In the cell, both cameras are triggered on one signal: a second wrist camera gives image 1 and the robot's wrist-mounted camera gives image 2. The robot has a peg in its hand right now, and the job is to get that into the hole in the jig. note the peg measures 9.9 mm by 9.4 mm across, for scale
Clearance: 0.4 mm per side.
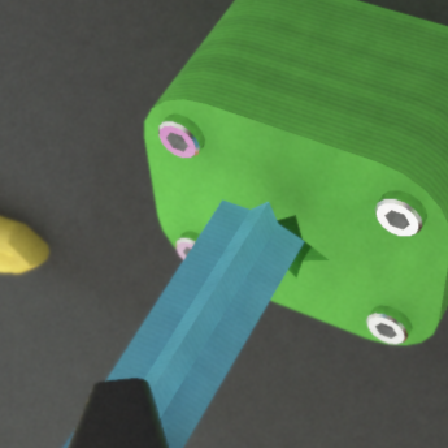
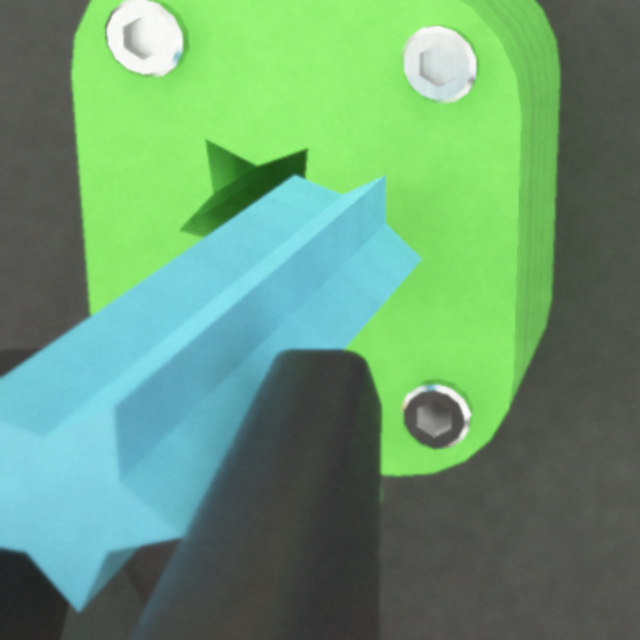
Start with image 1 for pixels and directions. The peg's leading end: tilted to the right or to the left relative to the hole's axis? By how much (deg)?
Left, 1°
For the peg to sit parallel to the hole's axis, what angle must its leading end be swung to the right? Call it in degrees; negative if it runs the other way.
1
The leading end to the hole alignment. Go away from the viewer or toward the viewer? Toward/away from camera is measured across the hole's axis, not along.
Away
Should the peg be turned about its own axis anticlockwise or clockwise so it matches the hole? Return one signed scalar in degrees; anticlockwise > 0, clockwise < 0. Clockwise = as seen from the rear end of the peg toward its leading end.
-5
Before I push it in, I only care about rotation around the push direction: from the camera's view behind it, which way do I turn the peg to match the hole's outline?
Clockwise
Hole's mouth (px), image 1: (281, 242)
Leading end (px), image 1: (260, 228)
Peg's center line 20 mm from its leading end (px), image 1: (172, 372)
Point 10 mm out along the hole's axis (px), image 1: (240, 306)
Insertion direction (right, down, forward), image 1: [0.49, -0.75, 0.44]
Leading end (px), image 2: (347, 236)
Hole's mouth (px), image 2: (259, 211)
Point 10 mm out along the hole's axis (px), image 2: (208, 247)
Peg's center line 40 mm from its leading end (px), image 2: (75, 484)
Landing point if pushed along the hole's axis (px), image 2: (364, 220)
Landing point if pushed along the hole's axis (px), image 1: (280, 199)
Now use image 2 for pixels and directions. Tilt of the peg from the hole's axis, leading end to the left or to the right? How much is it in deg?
Right, 1°
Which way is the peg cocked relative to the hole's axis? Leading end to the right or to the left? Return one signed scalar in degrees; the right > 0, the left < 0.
1
